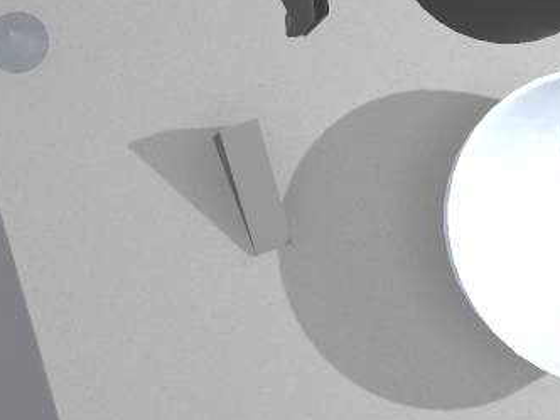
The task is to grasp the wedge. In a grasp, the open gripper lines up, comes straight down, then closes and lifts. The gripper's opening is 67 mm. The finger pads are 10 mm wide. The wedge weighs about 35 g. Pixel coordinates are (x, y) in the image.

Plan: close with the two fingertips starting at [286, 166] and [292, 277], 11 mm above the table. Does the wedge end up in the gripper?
No
